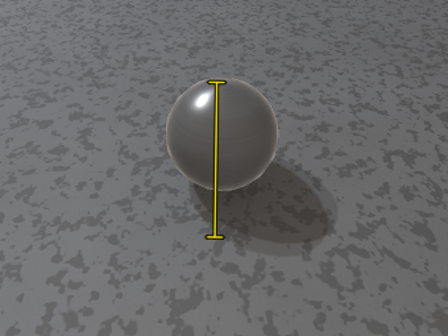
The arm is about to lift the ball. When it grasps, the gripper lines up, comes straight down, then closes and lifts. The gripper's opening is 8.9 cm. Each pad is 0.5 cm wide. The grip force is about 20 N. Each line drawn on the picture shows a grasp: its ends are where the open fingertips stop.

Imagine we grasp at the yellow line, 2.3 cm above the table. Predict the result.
It's held firmly, and lifts cleanly.
